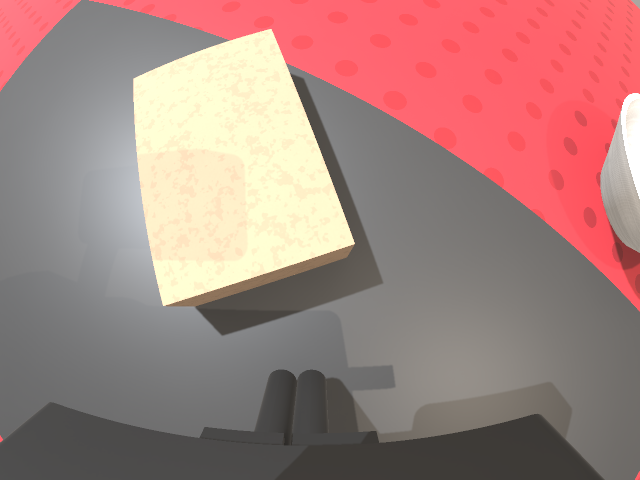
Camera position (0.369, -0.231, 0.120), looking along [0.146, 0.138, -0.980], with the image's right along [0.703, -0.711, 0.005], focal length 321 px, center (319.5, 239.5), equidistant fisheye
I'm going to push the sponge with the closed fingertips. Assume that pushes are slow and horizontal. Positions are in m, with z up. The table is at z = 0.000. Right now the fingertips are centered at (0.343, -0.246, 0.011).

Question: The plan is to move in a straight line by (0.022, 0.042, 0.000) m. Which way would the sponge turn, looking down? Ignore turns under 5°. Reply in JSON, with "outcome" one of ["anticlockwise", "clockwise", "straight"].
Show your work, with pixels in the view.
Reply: The push goes from (297, 387) to (255, 256).
In the view, it goes mostly up.
The center of mass is at (228, 157).
The push's line passes through the center of mass.
Pushing up, through the center of mass, slides it with almost no turn.
Answer: {"outcome": "straight"}
